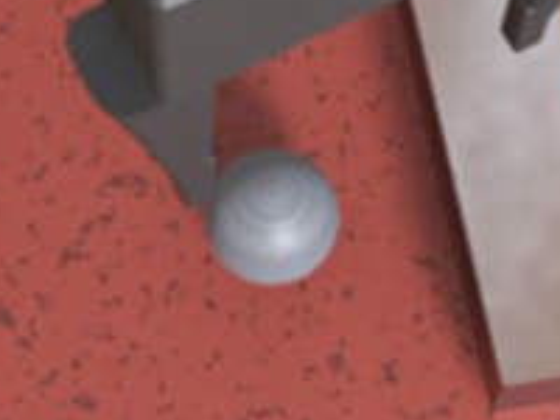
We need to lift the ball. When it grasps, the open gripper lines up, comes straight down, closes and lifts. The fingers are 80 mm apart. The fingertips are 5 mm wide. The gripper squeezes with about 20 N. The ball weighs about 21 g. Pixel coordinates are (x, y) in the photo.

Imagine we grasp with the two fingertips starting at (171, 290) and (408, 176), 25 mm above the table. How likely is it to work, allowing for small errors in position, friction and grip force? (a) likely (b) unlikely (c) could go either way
c
